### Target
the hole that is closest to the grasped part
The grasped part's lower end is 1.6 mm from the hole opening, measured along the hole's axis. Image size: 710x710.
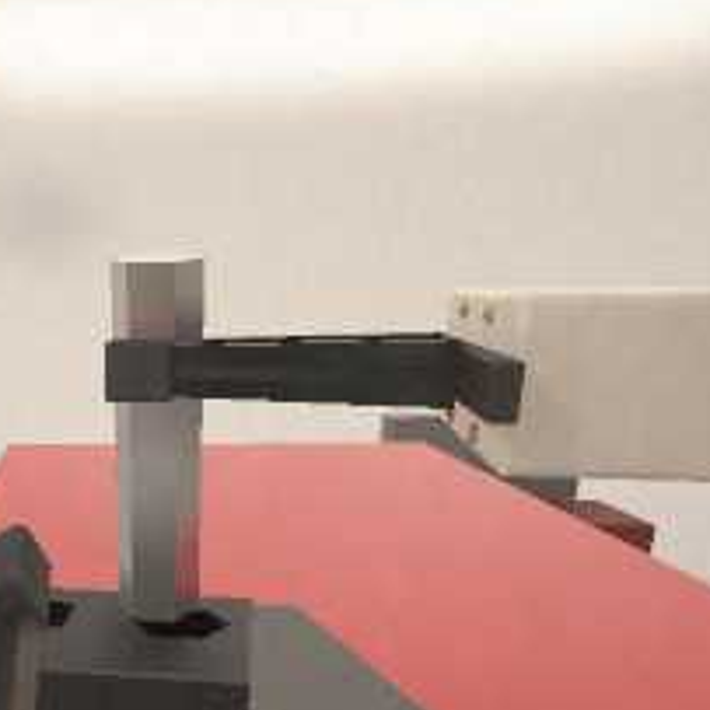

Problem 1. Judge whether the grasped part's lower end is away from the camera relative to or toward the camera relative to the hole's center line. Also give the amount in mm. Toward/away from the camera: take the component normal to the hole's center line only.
Can't tell exactly from this view: probably between 0 mm and 13 mm away. A closer look or another angle would help.
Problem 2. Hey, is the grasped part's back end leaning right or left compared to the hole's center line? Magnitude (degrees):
left, 1°
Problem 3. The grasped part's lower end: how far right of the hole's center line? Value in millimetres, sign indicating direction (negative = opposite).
-7
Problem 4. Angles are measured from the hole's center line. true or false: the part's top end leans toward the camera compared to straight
true
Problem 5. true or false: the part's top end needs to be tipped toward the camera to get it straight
false
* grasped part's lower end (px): [158, 604]
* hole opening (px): [181, 622]
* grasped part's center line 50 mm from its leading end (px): [158, 450]
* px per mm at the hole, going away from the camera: 1.2
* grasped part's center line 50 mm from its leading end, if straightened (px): [161, 445]
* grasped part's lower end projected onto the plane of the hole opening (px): [158, 609]
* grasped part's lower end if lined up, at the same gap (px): [181, 617]
